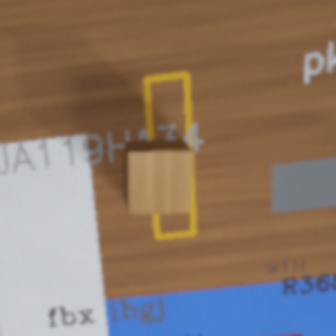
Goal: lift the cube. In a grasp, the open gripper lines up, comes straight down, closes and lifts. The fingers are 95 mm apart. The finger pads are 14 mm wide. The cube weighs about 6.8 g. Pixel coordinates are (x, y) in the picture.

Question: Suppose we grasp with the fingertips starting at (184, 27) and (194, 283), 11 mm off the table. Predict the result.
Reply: It's held firmly, and lifts cleanly.
